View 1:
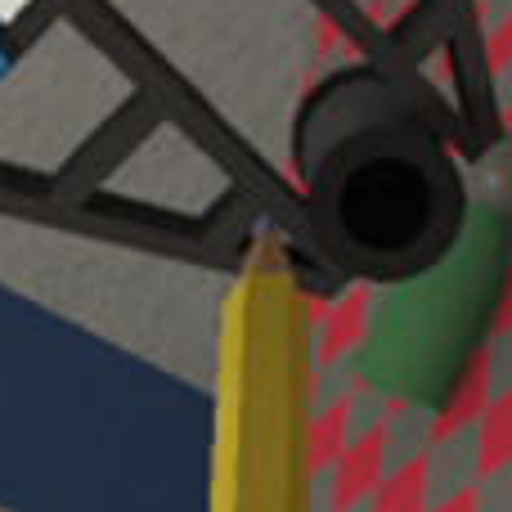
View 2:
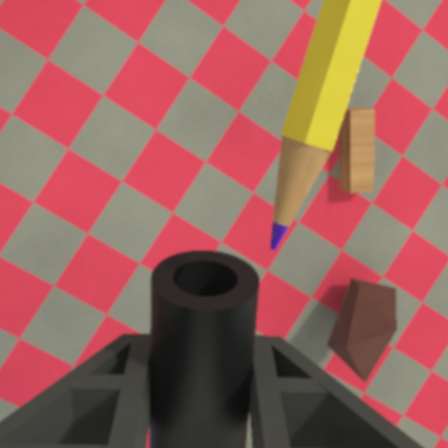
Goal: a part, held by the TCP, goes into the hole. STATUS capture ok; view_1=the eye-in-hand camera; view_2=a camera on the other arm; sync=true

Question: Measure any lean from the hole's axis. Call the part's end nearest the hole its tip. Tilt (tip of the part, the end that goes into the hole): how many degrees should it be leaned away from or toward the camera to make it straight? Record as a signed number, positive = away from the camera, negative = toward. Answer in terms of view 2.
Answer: 16.2°
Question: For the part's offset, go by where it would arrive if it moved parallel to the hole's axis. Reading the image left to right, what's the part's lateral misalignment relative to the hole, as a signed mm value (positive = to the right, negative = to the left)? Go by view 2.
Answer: +8.5 mm
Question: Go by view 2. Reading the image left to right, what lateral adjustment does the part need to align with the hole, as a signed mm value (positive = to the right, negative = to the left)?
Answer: -8.5 mm
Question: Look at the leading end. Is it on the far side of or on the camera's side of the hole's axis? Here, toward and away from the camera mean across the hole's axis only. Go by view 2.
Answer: camera's side
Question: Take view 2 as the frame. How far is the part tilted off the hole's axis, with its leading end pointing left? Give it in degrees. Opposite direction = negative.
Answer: +13.4
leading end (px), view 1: (268, 221)
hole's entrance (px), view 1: (386, 204)
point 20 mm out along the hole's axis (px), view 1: (398, 243)
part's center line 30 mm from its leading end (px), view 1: (262, 422)
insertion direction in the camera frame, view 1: [0.05, -0.27, 0.96]
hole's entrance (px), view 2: (205, 277)
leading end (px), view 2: (272, 249)
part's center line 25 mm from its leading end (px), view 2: (336, 51)
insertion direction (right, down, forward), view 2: [-0.04, 0.93, 0.36]
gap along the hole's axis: 9.4 mm
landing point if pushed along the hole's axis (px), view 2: (266, 313)
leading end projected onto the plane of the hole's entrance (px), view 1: (269, 204)
